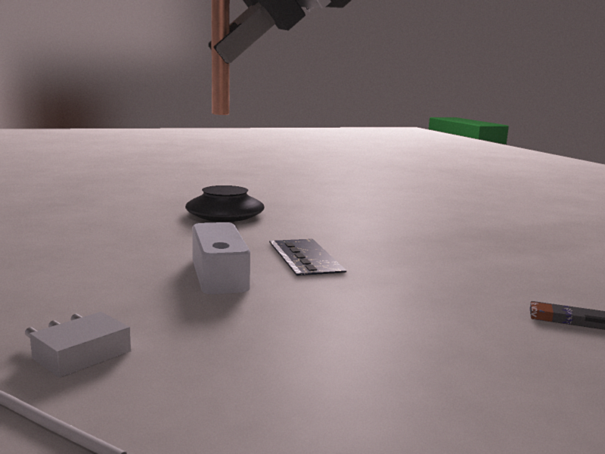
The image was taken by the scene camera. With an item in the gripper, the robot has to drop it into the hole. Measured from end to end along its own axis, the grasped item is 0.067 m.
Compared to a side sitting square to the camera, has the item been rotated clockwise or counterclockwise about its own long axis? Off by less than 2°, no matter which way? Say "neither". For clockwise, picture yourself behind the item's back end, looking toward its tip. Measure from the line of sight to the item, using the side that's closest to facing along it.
Counterclockwise
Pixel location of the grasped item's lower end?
[220, 114]
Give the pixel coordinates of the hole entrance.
[220, 245]
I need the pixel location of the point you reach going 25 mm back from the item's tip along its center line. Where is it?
[220, 70]
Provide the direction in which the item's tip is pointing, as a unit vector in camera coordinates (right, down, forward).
[-0.04, 0.96, 0.27]
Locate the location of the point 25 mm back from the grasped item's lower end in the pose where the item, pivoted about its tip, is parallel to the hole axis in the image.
[220, 70]
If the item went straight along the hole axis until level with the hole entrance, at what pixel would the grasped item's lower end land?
[220, 245]
